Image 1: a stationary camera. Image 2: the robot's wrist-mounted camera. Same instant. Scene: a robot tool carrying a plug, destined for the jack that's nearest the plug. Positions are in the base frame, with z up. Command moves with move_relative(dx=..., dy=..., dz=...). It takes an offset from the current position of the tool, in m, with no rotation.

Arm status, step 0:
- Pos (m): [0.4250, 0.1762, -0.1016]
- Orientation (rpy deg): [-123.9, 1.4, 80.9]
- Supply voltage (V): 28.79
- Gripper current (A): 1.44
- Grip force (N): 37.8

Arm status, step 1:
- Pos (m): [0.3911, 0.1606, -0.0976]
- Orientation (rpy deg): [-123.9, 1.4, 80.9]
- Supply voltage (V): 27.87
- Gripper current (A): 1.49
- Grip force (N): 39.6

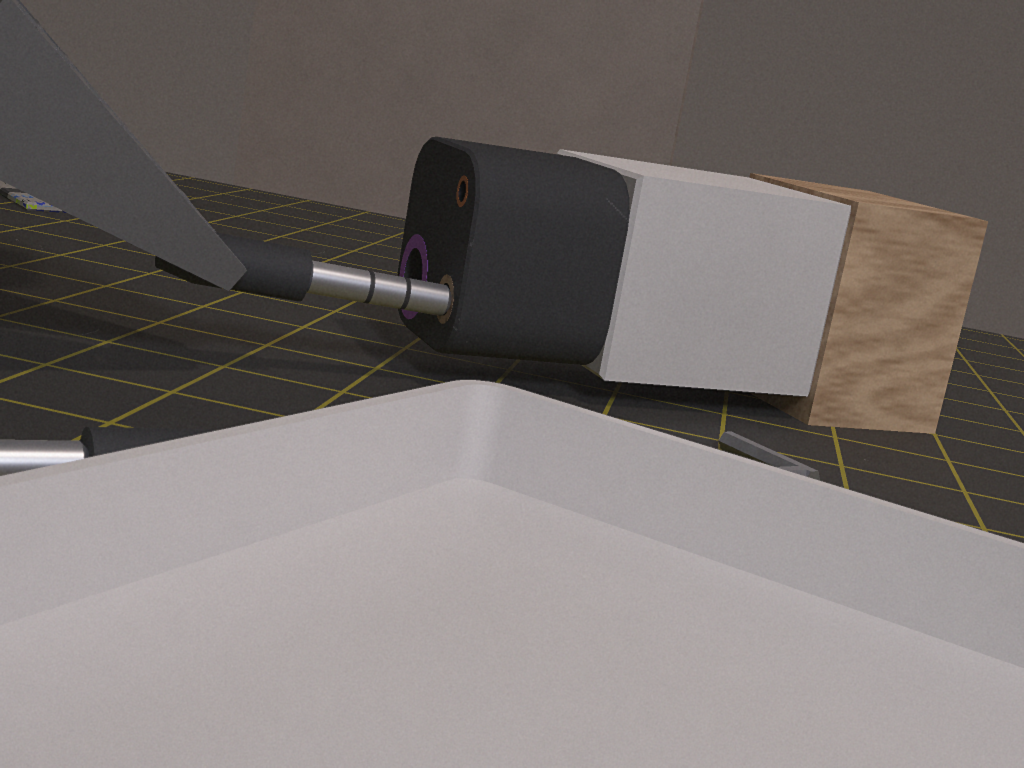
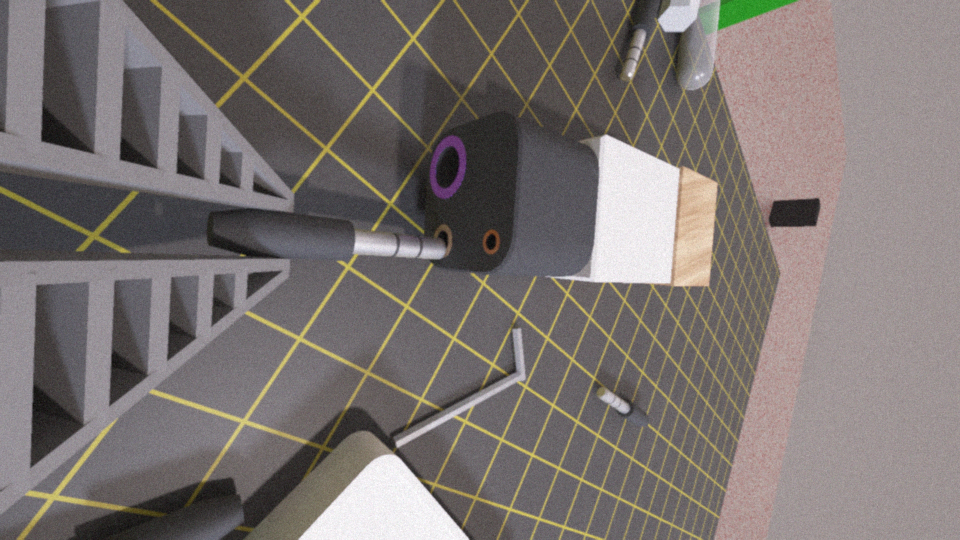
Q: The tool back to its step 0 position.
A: move_relative(dx=0.0339, dy=0.0156, dz=-0.0040)
